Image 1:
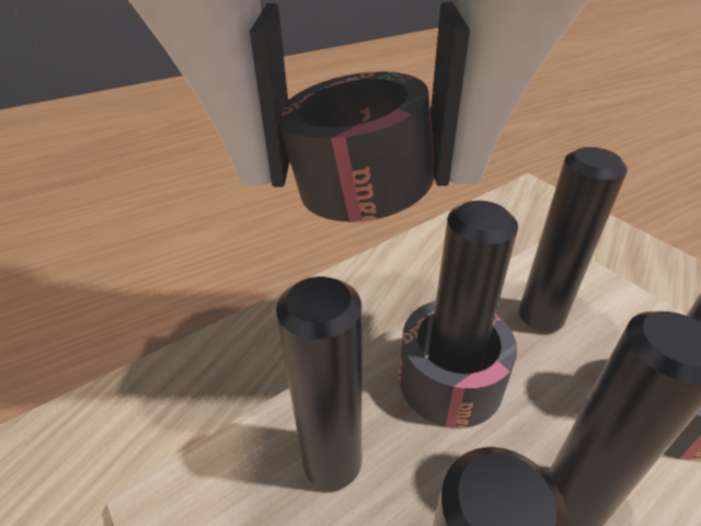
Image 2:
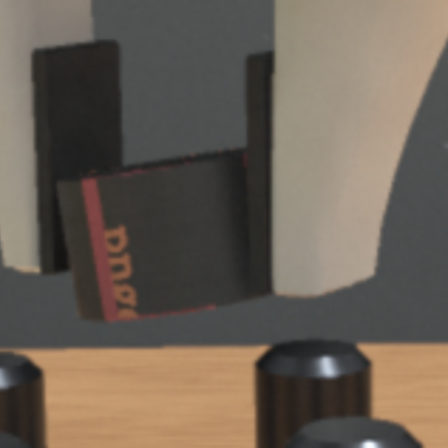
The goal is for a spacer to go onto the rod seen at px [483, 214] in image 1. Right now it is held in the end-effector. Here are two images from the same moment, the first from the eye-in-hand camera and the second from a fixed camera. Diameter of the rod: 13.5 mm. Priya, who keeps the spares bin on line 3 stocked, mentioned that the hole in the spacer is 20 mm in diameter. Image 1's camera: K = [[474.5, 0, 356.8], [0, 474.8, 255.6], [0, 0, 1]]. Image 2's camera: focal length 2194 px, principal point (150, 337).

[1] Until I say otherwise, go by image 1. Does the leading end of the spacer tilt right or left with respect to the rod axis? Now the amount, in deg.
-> 9 degrees right
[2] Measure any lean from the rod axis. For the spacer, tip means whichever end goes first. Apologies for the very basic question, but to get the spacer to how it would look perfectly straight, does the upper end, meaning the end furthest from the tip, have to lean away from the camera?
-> Yes
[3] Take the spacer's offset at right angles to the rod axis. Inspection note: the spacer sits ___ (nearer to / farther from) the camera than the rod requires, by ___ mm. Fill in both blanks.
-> Farther from, 4.8 mm
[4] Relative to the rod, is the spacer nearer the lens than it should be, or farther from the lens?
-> Farther
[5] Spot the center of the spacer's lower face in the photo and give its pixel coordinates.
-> (366, 181)
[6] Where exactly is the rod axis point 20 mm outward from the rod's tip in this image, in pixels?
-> (504, 114)
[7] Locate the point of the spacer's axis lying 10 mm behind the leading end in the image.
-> (358, 136)
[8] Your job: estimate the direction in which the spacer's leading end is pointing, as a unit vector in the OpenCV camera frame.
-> [0.17, 0.75, 0.64]
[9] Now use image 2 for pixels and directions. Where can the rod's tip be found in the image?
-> (312, 348)
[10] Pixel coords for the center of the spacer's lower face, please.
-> (189, 299)
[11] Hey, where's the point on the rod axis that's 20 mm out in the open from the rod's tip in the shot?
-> (310, 174)
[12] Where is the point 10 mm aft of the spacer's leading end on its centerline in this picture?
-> (175, 219)
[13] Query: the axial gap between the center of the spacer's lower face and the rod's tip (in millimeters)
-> 2.3
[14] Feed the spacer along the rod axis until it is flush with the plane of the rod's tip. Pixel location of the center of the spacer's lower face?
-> (189, 317)
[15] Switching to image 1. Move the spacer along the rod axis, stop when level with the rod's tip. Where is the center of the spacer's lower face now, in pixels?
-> (366, 191)
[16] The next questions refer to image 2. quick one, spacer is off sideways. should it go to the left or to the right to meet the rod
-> to the right
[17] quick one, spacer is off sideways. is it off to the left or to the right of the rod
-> to the left
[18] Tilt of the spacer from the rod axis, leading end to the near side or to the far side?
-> near side
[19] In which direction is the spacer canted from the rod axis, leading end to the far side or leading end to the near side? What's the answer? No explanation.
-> near side
